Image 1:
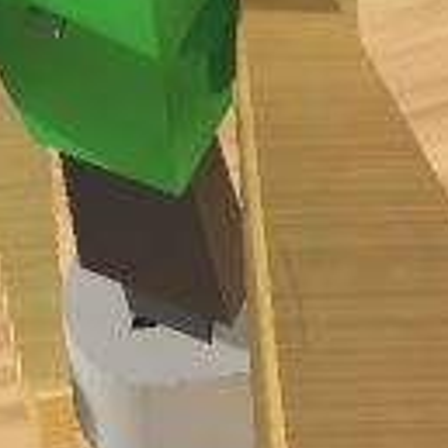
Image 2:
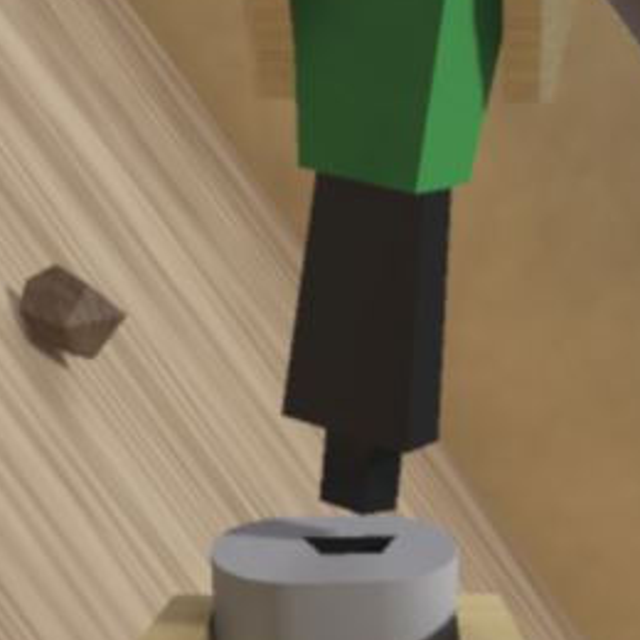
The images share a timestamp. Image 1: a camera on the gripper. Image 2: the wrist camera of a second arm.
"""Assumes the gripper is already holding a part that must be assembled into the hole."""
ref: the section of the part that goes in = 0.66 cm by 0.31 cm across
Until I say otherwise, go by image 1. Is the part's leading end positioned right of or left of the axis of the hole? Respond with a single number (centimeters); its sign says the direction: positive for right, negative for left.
0.01
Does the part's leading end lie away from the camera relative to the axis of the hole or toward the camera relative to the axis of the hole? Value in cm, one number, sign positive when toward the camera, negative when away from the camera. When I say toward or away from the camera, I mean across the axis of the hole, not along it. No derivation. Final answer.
0.24
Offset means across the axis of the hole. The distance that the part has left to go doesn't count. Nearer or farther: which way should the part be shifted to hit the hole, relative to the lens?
Farther
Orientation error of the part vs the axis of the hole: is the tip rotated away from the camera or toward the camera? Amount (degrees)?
1° away
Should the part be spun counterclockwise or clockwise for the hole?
Counterclockwise
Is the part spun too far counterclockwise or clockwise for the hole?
Clockwise
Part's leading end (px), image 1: [180, 312]
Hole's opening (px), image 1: [178, 299]
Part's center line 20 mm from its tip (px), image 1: [144, 169]
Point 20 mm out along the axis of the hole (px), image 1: [173, 154]
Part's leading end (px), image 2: [351, 504]
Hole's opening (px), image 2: [350, 545]
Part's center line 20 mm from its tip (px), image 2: [376, 254]
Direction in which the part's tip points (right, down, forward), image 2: [-0.10, 0.90, 0.43]
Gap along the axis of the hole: 0.25 cm
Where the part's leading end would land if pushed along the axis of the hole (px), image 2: [352, 533]
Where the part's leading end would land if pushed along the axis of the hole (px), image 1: [180, 328]
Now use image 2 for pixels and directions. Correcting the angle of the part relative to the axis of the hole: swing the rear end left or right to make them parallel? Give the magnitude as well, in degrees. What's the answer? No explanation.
6° left
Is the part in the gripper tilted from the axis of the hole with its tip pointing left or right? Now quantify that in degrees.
6° left
